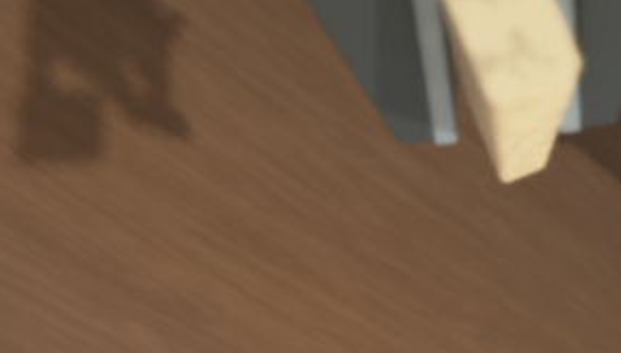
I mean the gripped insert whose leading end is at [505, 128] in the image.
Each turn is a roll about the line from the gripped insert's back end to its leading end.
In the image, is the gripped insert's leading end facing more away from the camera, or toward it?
Away

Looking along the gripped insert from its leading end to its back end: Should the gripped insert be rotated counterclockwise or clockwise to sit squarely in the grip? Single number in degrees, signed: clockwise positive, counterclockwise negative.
-16.9

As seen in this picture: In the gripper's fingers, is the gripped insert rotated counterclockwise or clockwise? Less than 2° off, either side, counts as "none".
Counterclockwise
